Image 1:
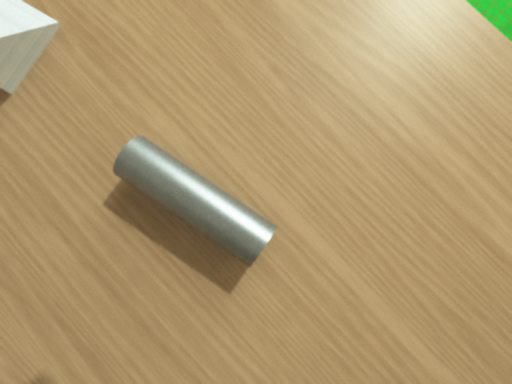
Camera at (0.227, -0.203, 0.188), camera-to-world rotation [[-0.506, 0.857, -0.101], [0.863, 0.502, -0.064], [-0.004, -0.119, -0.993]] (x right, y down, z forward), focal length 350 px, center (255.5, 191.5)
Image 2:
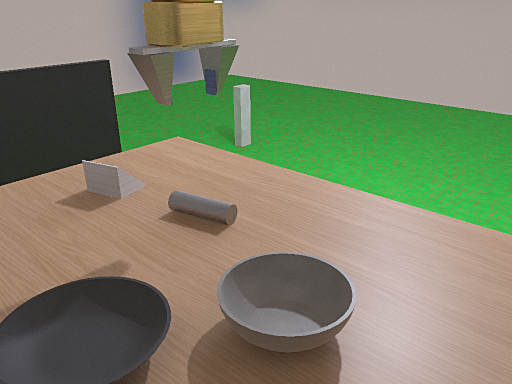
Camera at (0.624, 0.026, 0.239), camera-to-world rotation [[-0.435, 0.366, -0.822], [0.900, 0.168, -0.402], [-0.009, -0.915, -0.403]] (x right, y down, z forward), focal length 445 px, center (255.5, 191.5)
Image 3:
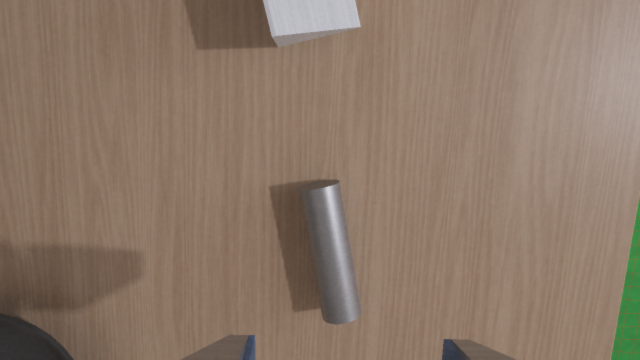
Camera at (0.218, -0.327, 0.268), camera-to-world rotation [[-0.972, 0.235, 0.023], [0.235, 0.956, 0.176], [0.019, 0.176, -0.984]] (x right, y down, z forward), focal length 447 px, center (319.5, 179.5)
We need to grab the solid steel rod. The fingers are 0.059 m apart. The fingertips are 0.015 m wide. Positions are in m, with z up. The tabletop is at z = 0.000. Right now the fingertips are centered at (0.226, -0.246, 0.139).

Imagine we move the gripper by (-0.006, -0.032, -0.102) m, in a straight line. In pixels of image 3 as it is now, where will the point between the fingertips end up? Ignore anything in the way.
(330, 191)

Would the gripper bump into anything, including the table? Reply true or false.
false

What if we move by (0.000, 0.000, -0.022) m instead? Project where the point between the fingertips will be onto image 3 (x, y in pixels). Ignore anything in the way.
(344, 323)

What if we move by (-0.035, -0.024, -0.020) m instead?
(425, 242)
